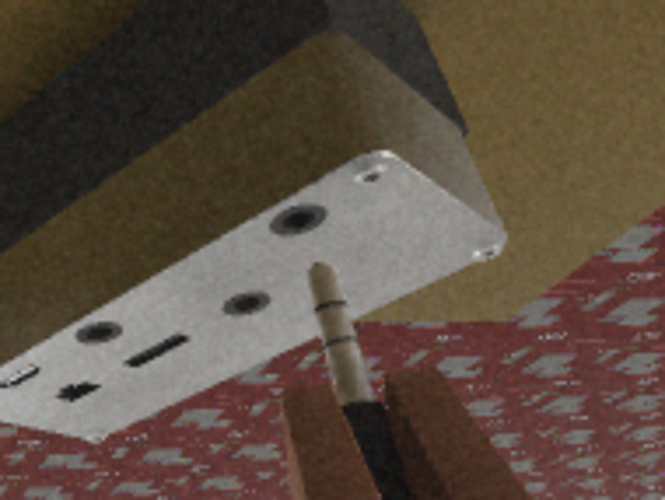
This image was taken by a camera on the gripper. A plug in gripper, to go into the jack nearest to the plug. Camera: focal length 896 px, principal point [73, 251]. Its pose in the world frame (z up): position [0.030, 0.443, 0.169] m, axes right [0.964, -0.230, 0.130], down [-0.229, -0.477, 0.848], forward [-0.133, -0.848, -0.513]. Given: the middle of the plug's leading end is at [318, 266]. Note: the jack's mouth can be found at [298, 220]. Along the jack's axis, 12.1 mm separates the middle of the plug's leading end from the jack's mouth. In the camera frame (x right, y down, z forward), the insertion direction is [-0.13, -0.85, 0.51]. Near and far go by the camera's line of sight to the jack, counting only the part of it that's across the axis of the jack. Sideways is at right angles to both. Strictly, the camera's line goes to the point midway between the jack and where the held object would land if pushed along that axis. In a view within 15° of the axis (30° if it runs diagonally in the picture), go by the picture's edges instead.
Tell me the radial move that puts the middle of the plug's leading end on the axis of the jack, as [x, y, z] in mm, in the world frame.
[-1.0, -1.0, 0.0]
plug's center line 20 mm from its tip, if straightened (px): [347, 357]
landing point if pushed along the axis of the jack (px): [302, 216]

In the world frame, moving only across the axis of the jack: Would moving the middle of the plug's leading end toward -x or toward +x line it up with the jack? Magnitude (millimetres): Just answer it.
1.0 mm -x
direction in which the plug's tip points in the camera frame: [-0.11, -0.88, 0.47]
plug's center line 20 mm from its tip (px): [344, 360]

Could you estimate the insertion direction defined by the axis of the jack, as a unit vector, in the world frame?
[0.00, 0.00, -1.00]

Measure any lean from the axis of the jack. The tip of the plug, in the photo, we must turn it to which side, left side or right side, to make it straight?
left

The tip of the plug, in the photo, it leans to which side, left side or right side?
right
